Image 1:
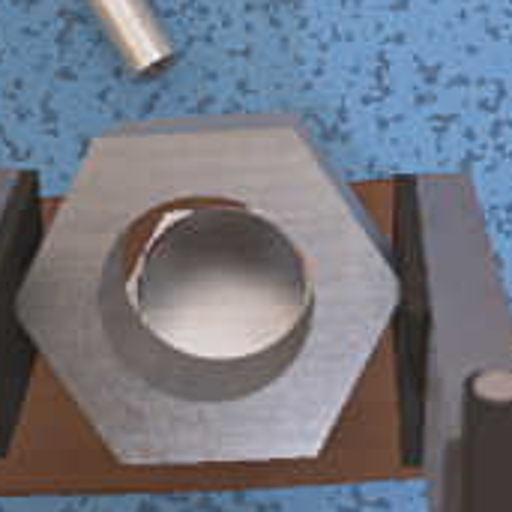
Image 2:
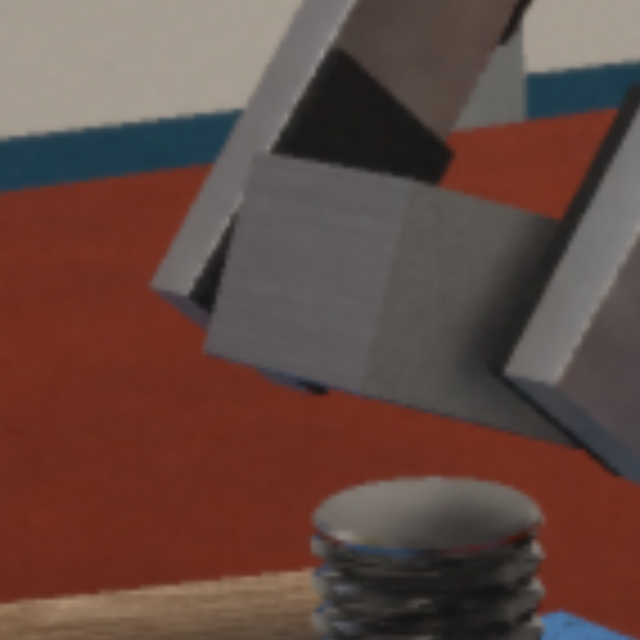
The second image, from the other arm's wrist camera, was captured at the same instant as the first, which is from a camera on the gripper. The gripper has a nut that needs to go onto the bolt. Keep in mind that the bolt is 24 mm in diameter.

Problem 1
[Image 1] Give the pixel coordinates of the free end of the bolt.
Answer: (223, 289)

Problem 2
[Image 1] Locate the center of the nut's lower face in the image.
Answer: (218, 265)

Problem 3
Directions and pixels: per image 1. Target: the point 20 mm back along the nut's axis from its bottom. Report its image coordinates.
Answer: (205, 300)

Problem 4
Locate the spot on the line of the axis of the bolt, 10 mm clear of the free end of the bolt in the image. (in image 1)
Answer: (218, 278)

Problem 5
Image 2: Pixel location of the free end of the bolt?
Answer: (426, 508)

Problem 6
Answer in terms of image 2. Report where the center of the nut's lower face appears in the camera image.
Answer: (413, 405)

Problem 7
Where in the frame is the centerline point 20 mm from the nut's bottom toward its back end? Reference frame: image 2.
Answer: (460, 210)

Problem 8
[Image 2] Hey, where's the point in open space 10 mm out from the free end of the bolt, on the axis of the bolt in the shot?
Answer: (423, 410)

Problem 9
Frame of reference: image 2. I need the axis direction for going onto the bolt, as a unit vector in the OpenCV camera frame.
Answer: [0.02, 0.99, 0.12]

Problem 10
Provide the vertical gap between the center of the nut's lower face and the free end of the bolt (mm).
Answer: 10.8 mm

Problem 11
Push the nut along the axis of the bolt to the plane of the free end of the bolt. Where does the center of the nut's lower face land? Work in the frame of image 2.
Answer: (415, 511)

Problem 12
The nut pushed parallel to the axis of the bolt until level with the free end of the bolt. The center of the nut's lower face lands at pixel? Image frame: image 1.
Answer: (223, 278)

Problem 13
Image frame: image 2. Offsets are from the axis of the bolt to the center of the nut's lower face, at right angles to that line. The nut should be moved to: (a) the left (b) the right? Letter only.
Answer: b

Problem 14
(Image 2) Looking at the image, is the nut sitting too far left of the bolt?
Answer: Yes

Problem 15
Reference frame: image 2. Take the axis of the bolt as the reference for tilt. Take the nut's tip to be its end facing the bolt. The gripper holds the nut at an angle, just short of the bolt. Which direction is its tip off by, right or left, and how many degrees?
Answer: Left, 15 degrees

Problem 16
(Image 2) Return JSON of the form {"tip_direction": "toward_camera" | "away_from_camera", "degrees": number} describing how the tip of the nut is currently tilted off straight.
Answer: {"tip_direction": "toward_camera", "degrees": 14}

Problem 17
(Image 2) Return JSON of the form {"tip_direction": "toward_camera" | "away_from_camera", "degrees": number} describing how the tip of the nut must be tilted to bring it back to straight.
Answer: {"tip_direction": "away_from_camera", "degrees": 14}

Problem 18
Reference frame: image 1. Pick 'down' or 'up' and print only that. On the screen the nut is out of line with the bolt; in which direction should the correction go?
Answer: down
